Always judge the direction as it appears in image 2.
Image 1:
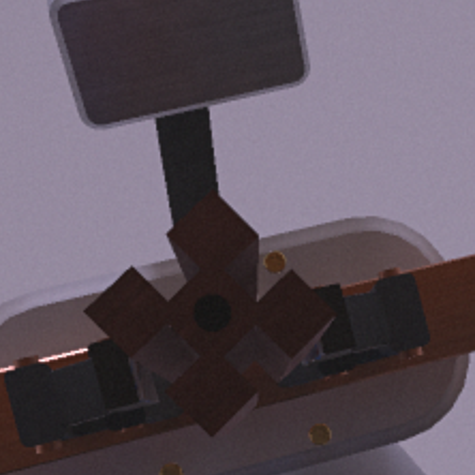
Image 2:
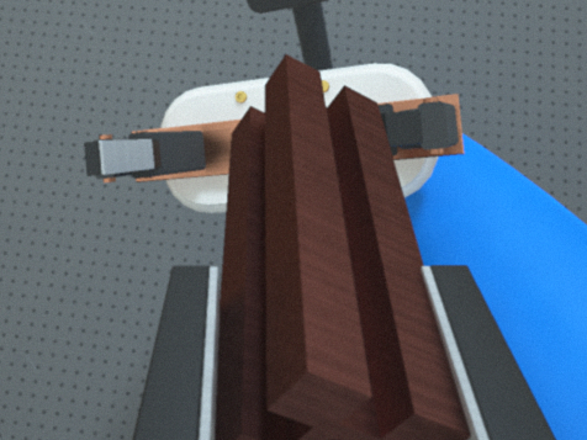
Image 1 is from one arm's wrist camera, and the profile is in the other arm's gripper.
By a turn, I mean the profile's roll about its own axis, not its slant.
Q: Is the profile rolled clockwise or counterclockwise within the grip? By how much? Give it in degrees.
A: clockwise, 30 degrees
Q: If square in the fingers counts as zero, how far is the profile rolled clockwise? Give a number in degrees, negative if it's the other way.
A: 30
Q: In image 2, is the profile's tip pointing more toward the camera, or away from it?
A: away
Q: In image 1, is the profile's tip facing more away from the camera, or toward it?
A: toward
